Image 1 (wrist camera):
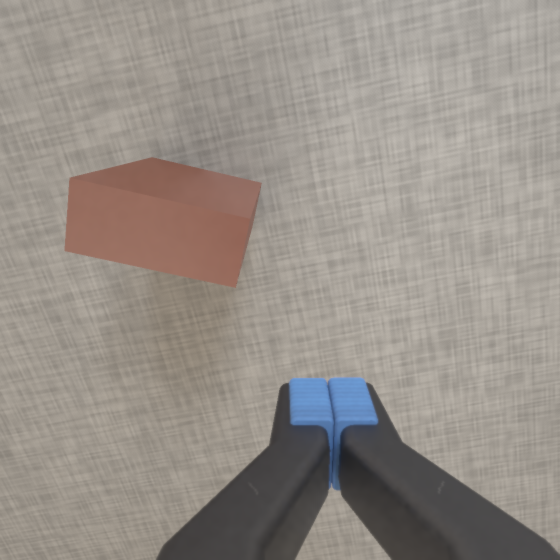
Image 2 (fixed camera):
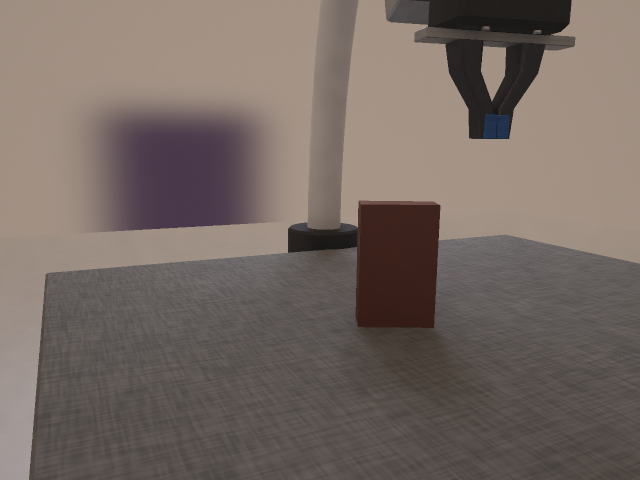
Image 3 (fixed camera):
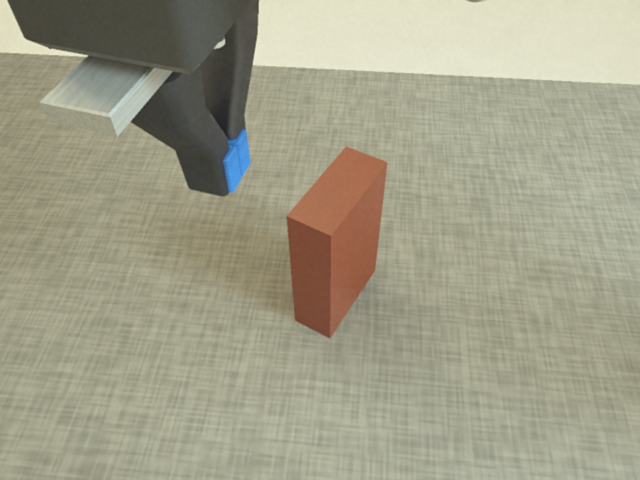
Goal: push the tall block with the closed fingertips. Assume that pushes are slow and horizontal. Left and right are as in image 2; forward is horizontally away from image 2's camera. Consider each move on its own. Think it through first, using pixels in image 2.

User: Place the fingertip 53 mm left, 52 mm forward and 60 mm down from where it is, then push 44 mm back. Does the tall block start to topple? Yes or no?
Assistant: Center of mass: (395, 263)
Path: (390, 219) to (399, 229)
The push is 68 mm up, and the edge of the base is 11 mm past the center of mass.
Tipping takes table friction over about 0.2, and most tables have more.
Answer: Yes

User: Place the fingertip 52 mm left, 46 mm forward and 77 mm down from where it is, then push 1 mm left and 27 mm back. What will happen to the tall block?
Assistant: Center of mass: (395, 263)
Path: (393, 244) to (397, 251)
The push is 51 mm up, and the edge of the base is 11 mm past the center of mass.
Tipping takes table friction over about 0.2, and most tables have more.
Answer: It starts to tip over.
